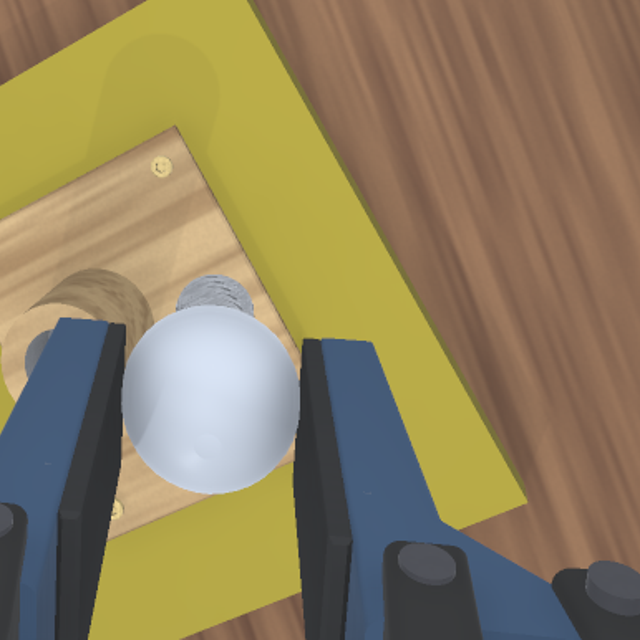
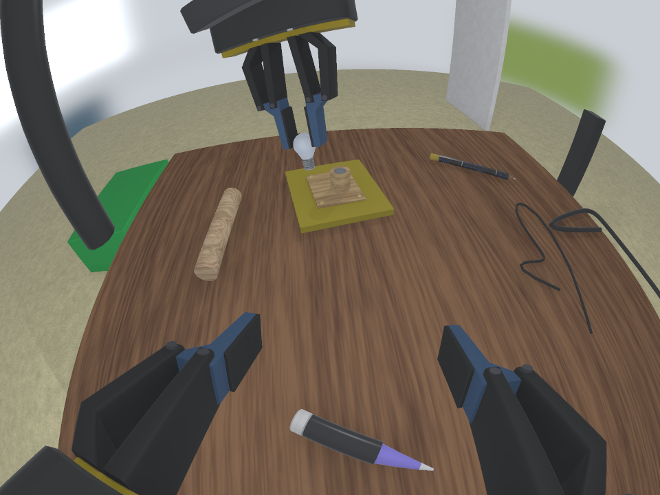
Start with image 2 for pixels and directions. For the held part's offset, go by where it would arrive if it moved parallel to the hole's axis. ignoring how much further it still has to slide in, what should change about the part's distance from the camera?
make it farther
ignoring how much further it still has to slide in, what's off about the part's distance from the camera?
it's too close
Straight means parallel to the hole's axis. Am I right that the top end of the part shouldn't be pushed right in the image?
No
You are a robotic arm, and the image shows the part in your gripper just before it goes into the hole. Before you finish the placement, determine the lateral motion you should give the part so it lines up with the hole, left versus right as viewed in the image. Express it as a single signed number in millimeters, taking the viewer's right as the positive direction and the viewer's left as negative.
+31.0 mm
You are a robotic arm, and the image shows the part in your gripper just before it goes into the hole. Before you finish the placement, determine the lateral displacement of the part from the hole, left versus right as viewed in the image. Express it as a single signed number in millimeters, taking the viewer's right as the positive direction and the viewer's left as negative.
-31.0 mm
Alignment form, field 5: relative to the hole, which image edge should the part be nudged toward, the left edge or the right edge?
Right edge
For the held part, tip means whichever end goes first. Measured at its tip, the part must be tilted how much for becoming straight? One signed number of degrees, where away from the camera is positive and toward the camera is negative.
+10°
